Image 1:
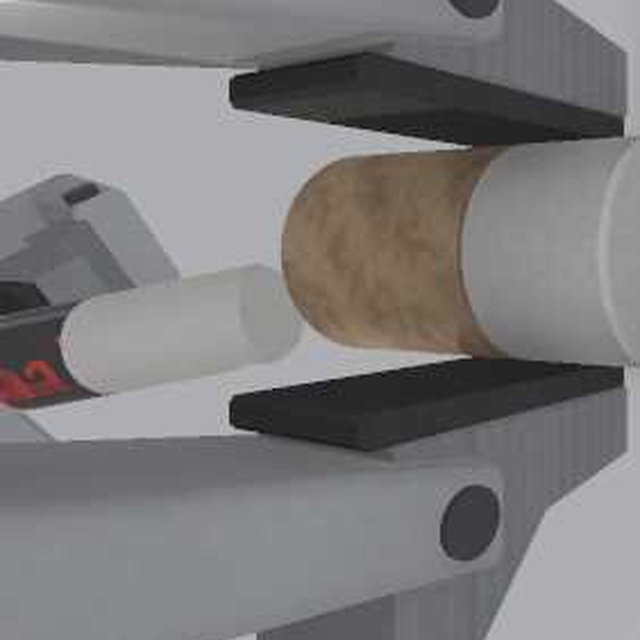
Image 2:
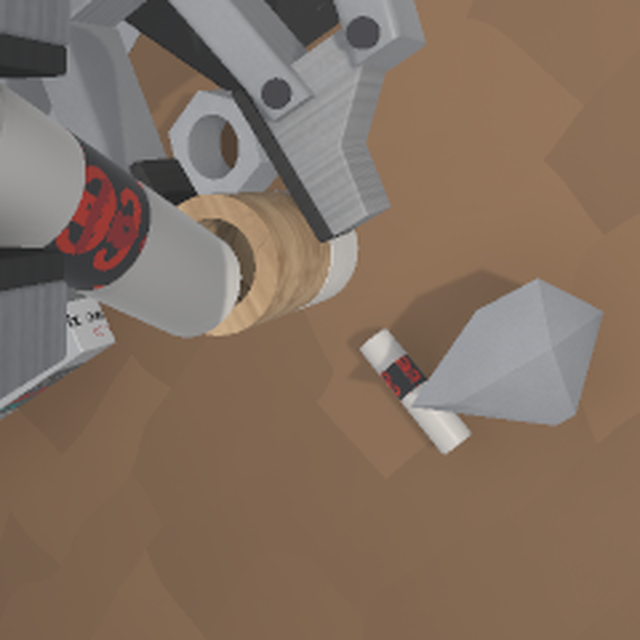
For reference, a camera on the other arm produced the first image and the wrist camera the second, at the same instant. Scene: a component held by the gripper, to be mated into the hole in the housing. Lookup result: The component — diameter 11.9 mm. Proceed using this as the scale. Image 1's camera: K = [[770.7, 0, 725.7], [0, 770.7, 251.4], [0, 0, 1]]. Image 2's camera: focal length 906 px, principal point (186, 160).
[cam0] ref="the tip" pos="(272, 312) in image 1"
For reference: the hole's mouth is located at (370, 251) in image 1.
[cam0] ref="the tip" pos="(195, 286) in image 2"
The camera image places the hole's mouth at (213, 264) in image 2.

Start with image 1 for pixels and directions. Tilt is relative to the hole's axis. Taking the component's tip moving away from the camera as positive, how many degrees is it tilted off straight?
17°

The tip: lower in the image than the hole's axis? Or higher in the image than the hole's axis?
Lower

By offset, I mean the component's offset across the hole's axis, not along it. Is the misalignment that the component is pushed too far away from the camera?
Yes

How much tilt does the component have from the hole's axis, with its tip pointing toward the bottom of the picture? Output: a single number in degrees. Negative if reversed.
-12

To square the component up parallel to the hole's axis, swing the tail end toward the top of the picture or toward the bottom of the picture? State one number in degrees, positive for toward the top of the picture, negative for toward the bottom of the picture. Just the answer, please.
12
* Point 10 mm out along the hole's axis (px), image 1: (302, 251)
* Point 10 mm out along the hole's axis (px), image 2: (177, 271)
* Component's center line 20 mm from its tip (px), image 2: (103, 232)
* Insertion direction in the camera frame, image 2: [0.48, 0.01, 0.88]
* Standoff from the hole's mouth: 20.9 mm
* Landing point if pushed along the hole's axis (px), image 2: (269, 268)
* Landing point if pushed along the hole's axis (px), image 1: (404, 318)
